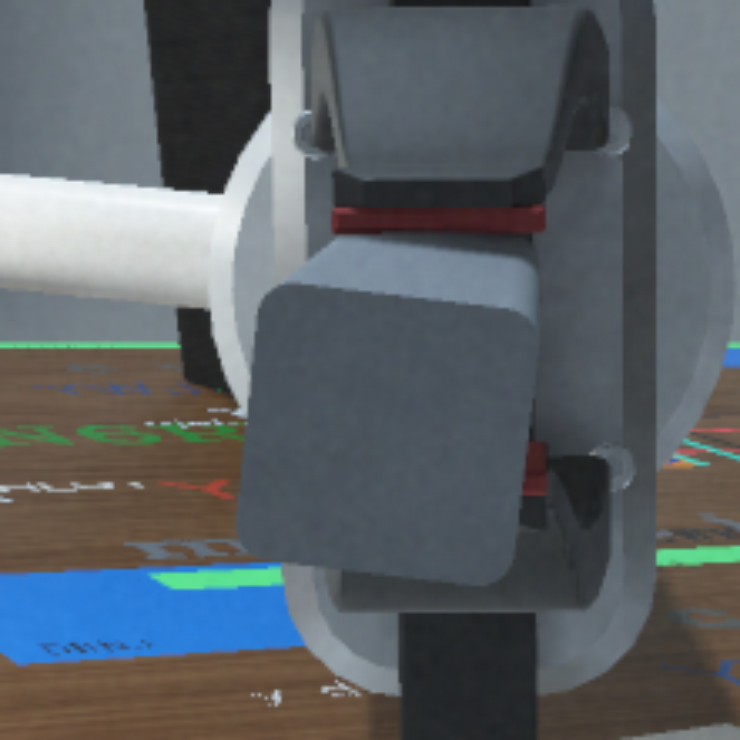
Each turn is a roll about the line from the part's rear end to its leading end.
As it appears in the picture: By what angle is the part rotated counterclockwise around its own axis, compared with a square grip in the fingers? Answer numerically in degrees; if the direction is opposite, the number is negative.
-7

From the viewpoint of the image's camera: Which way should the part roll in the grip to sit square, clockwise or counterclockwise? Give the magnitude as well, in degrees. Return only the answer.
counterclockwise, 7 deg

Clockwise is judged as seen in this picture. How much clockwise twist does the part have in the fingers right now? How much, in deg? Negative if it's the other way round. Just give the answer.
7

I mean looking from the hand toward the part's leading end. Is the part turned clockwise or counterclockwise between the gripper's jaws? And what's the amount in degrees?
counterclockwise, 7 deg
